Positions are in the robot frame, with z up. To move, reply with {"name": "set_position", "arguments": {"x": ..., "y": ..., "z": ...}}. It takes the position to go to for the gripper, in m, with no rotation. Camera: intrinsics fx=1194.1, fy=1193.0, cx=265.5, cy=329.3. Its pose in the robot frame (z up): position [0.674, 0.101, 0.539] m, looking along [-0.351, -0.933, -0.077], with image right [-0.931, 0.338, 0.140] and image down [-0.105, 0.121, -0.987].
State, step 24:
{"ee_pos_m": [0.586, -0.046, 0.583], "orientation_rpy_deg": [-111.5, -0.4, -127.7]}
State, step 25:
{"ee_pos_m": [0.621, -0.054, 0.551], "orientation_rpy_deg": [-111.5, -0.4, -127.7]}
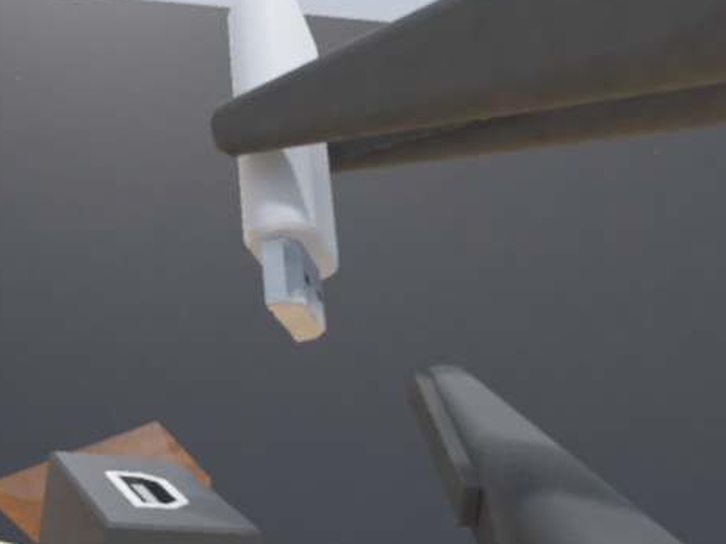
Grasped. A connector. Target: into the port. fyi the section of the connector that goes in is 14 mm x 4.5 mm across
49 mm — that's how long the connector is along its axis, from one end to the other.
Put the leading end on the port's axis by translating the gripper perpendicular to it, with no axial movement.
{"name": "set_position", "arguments": {"x": 0.638, "y": -0.055, "z": 0.551}}
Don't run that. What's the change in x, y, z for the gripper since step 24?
[0.035, -0.008, -0.032]
